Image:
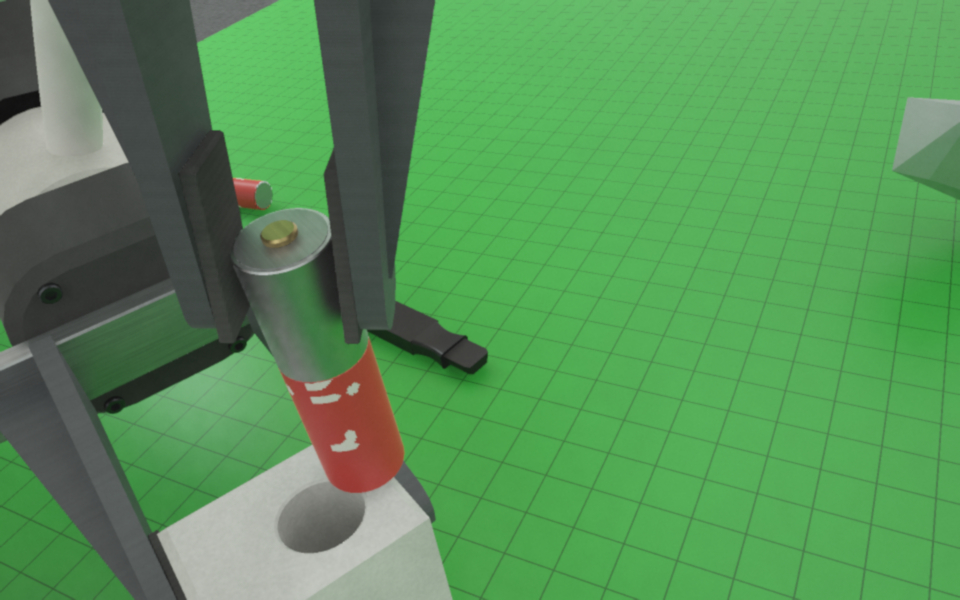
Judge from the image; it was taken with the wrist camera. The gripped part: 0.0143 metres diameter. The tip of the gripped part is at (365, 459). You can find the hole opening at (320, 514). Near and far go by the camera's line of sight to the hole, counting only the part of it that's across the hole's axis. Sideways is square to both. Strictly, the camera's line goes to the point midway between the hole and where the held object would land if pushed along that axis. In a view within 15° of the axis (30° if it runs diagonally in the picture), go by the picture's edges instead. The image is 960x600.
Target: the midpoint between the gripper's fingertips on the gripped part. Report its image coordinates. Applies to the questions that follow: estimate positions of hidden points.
(298, 318)

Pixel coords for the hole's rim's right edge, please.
(363, 496)

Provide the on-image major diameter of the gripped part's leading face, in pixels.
82

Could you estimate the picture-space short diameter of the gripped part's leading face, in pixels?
63

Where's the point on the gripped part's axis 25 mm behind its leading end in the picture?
(328, 363)

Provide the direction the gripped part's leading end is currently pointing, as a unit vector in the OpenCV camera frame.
[0.13, 0.73, 0.67]

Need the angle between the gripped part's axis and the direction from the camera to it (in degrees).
39

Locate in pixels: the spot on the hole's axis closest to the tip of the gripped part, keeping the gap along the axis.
(318, 509)

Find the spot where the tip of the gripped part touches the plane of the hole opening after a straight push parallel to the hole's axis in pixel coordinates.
(366, 464)

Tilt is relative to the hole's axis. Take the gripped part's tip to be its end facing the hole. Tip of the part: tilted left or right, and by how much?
Right by 2°

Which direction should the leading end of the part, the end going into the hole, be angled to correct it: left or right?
left

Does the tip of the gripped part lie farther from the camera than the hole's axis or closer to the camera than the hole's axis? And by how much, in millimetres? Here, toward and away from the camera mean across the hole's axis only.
6.7 mm farther

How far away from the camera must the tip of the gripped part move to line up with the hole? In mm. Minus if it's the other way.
-6.7

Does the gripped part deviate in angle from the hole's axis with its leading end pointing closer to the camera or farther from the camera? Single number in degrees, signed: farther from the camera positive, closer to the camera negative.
6
